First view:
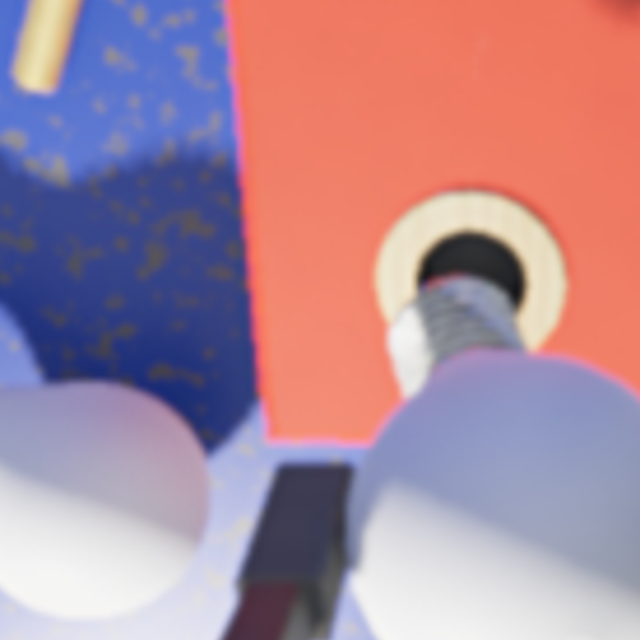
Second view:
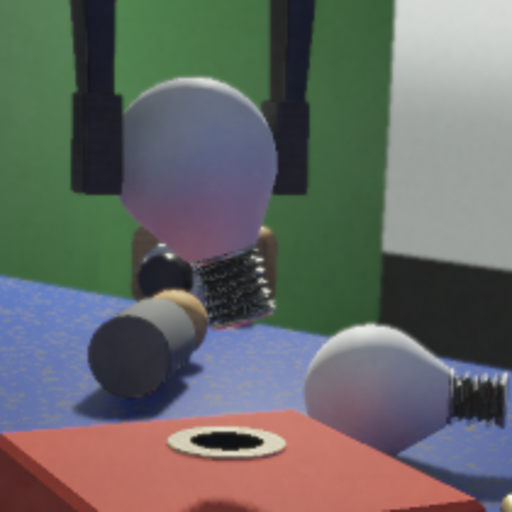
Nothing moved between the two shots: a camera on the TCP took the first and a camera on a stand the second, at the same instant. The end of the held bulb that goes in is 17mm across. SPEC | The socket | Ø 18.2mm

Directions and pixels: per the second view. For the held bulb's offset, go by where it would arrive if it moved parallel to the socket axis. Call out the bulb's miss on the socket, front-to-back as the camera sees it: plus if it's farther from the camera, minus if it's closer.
-5 mm
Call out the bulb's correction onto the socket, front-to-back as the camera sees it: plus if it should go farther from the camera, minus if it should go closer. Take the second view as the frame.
+5 mm
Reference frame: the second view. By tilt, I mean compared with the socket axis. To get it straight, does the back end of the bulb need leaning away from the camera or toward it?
Toward the camera
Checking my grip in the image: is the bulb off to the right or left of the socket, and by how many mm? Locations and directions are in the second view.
Right, 3 mm
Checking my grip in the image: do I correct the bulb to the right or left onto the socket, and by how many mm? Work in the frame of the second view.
Left, 3 mm
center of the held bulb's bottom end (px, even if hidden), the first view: (452,329)
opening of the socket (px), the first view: (471,283)
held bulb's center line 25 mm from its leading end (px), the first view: (495,447)
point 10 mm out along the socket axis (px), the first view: (467,308)
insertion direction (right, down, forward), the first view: [-0.01, -0.44, 0.90]
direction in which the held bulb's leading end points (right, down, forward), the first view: [-0.28, -0.60, 0.75]
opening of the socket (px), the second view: (227,440)
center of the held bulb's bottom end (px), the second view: (243,320)
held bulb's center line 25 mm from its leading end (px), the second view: (212,219)
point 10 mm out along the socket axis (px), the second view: (228,401)
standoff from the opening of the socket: 31 mm
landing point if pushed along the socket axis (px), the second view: (238,446)
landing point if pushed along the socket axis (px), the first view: (468,249)
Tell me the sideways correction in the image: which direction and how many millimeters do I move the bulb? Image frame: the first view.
Right, 1 mm
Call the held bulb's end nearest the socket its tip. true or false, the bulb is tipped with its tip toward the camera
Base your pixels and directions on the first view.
true
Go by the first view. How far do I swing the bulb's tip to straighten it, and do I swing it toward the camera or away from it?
8.5°, away from the camera
